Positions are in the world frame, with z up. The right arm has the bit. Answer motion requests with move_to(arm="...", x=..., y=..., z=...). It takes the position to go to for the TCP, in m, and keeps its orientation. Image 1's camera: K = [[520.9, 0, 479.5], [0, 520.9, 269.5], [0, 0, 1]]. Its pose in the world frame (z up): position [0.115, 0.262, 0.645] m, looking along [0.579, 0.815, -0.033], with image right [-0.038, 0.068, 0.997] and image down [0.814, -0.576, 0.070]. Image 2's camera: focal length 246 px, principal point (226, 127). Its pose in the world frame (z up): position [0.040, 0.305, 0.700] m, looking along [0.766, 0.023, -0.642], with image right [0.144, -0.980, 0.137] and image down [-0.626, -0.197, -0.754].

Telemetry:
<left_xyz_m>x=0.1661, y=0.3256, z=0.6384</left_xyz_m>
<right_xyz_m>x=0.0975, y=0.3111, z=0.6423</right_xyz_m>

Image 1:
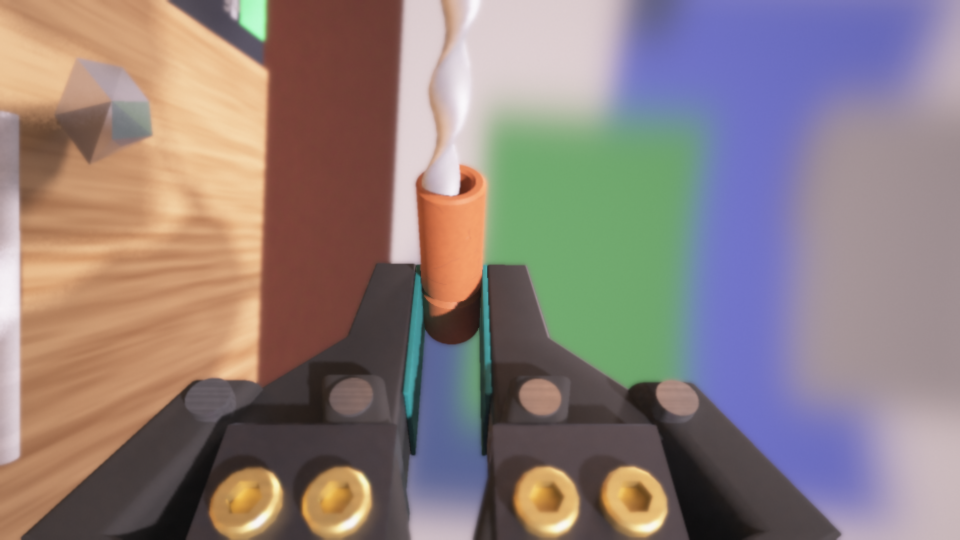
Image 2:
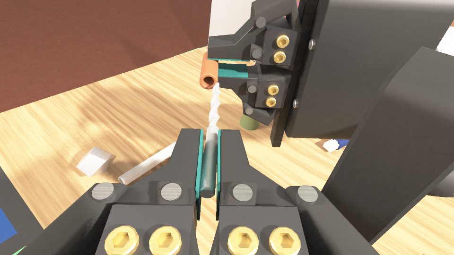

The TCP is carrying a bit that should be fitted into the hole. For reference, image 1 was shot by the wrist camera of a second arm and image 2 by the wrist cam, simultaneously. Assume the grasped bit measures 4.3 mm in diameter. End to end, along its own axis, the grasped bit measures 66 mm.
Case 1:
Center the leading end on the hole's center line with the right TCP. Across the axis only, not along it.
move_to(arm="right", x=0.0968, y=0.3154, z=0.6430)

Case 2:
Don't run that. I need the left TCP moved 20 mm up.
move_to(arm="left", x=0.1661, y=0.3256, z=0.6584)
